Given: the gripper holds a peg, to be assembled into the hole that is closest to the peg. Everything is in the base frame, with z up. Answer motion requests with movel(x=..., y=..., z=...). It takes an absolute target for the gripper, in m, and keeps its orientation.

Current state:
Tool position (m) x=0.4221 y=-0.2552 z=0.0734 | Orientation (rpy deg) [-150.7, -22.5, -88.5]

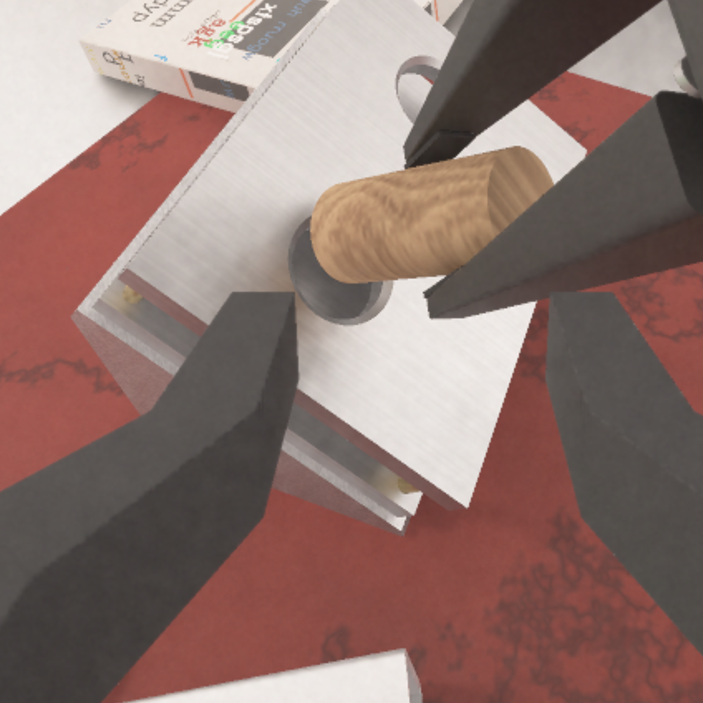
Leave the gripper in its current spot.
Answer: movel(x=0.4221, y=-0.2552, z=0.0734)
